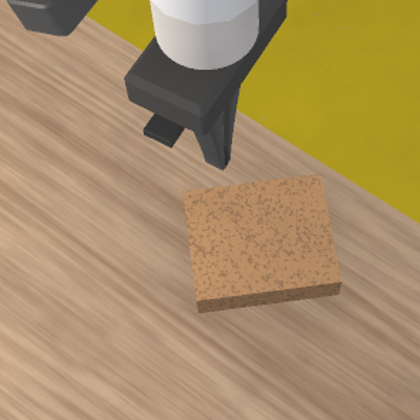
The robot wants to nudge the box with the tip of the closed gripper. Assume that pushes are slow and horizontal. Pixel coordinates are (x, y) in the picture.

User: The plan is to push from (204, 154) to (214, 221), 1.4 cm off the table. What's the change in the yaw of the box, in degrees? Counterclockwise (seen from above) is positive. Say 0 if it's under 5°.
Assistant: 18
